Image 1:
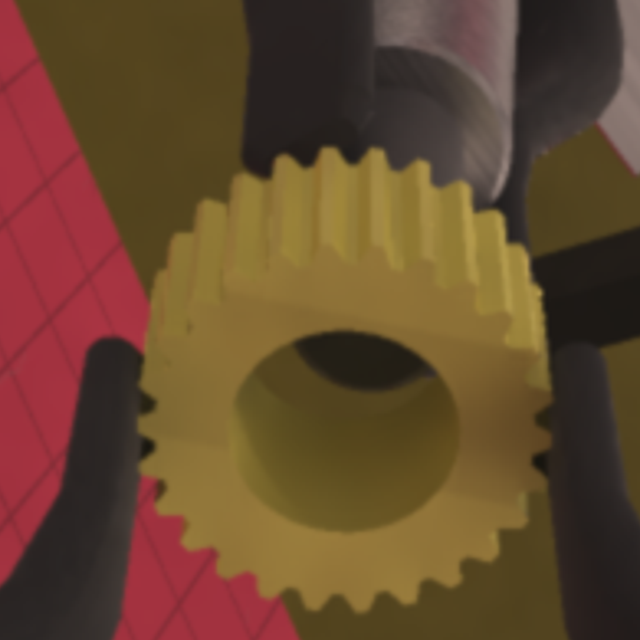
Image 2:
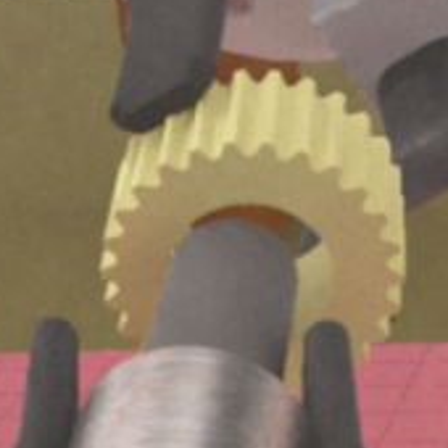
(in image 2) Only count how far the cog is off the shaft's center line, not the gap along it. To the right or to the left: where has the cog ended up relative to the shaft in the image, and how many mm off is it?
To the right, 1.4 mm

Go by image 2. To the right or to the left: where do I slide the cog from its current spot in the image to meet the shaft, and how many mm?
To the left, 1.4 mm

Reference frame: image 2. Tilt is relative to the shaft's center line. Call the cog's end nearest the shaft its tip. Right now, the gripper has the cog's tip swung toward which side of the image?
Right

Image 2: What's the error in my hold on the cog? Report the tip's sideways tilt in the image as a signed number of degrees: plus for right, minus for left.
3°

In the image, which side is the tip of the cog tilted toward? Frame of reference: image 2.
Right

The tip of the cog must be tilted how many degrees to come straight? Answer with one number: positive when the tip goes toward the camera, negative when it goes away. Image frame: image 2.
+3°
